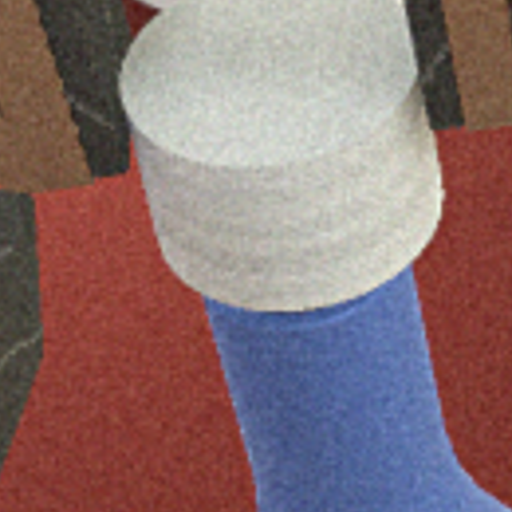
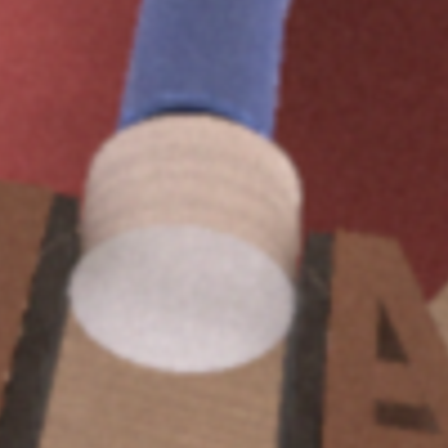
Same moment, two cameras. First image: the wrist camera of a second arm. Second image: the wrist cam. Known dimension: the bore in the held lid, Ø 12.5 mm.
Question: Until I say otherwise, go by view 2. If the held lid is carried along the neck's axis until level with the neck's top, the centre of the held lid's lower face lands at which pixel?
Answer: x=199, y=157
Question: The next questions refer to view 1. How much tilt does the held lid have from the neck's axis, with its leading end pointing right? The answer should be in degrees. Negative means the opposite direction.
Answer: -1
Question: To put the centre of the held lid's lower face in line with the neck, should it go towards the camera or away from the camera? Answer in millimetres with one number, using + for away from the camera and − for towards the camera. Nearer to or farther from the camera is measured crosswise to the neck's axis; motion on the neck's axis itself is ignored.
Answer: 0.5
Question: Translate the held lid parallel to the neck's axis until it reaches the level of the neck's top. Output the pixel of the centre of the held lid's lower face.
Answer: x=311, y=254
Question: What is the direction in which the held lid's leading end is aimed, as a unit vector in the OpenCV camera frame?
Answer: [0.01, 0.72, 0.69]
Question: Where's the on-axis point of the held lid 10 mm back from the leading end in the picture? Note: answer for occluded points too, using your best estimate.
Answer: x=274, y=79
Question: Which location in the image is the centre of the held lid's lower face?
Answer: x=301, y=211
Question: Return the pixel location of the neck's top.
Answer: x=300, y=251
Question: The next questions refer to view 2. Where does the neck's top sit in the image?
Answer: x=191, y=152
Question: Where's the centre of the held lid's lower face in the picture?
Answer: x=194, y=189
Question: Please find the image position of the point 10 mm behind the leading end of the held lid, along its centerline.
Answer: x=183, y=289
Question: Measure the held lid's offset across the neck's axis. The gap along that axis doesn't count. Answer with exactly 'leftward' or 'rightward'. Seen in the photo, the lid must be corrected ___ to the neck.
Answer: leftward
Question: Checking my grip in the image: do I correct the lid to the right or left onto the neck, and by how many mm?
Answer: Left, 0.6 mm
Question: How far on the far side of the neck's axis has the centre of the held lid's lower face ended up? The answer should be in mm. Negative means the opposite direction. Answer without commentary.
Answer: 0.4
